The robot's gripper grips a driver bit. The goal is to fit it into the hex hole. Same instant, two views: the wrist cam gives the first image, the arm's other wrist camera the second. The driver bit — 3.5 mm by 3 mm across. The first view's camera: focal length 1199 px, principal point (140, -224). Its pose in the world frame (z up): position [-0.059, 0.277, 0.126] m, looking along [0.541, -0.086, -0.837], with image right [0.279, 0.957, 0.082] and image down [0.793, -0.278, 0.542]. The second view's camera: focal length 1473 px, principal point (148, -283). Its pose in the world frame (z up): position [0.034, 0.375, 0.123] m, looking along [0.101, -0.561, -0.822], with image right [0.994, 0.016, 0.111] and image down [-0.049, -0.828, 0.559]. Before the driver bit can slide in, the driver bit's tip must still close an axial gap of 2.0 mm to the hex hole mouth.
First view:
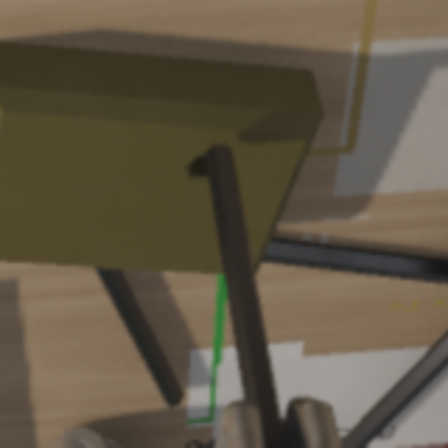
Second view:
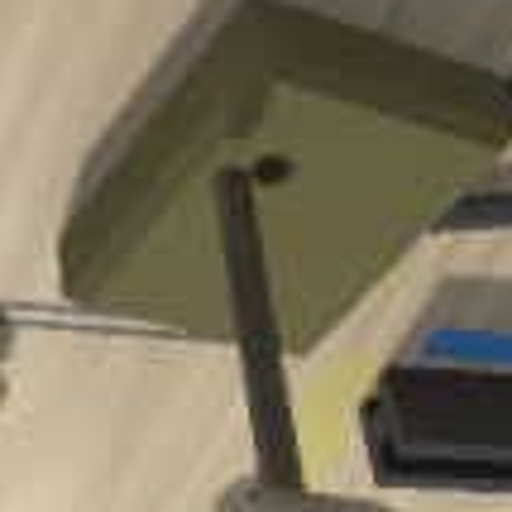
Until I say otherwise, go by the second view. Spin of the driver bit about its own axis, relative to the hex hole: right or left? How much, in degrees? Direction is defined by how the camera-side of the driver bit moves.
Unclear from this view: probably between 19° left and 12° right. I'd look again from closer, or from another side.
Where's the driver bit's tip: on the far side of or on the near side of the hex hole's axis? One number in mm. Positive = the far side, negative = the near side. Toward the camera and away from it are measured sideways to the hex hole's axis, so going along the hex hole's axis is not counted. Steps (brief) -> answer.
The second view: tip at (230, 175), hex hole at (273, 171)
The first view: tip at (218, 152), hex hole at (205, 168)
Let g be the gap along the axis, d the offset away from the second view's camera, and s the offset to the right in the second view
s ≈ -4.1 mm
In the second view it looks -0.5 mm out along the axis: 0.79 g + 0.61 d + 0.01 s = -0.5
In the first view it looks 1.8 mm across the axis (right is positive): -0.94 d + 0.33 s = 1.8
Solving: g = 2.0 mm, d = -3.4 mm
So: -3.4
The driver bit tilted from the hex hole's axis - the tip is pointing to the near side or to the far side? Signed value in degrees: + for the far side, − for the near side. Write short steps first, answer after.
Tip at (230, 175)
20 mm back along its center line: (263, 370)
If it were straight, that would be at (268, 371)
The difference has a component of 1.1 px to the near side
At about 6.81 px/mm, that's 1.1 / 6.81 = 0.2 mm
Its rear end leans asin(0.2 / 20) = 1° that way, so its tip points to the far side
So: 1
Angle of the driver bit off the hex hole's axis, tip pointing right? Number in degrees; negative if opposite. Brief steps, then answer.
Tip at (230, 175)
20 mm back along its center line: (263, 370)
If it were straight, that would be at (268, 371)
The difference has a component of 4.6 px left
At about 12.04 px/mm, that's 4.6 / 12.04 = 0.4 mm
Its rear end leans asin(0.4 / 20) = 1° that way, so its tip points right
So: 1
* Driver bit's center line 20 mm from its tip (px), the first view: (245, 307)
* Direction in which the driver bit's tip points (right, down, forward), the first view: [-0.08, -0.52, 0.85]
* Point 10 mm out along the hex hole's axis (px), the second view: (293, 260)
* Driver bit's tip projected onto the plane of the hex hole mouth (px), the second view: (227, 157)
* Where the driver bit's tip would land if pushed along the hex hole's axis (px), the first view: (216, 138)
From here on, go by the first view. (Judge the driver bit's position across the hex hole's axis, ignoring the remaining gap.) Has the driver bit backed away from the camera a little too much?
No
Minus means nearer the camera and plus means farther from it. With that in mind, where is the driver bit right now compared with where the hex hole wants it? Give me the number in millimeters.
-5.0 mm
